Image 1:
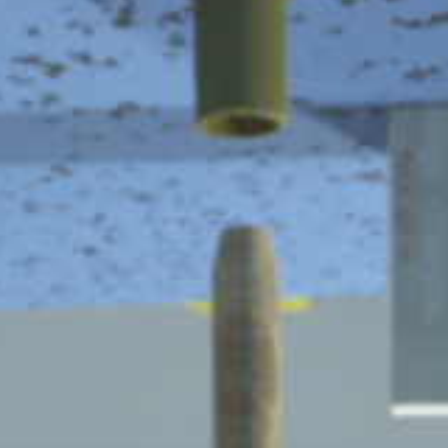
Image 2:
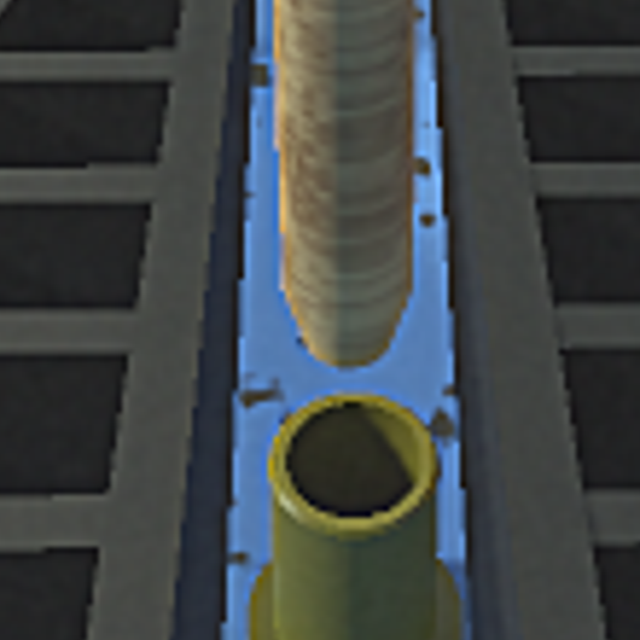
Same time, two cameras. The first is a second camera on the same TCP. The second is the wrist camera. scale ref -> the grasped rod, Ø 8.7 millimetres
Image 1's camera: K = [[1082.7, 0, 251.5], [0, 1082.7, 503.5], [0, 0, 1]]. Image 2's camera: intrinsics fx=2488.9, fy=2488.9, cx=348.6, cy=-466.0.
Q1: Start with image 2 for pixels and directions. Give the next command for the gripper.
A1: It's lined up and straight, so slide it straight in.
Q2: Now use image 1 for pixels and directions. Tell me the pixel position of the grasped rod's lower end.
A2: (244, 229)
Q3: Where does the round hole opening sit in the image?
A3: (241, 126)
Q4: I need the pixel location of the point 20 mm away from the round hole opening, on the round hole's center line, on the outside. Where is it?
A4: (242, 283)
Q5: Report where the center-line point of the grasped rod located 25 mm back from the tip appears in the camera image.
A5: (246, 424)
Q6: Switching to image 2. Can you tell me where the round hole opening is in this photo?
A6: (354, 459)
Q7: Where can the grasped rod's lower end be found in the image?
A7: (348, 332)
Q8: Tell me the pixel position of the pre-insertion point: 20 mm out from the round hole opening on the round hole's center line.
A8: (352, 263)
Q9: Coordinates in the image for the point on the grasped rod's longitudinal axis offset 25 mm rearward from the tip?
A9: (345, 61)
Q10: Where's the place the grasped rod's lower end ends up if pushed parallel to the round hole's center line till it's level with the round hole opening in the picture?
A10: (349, 457)
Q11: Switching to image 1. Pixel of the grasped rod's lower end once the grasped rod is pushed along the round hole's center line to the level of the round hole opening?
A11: (243, 127)
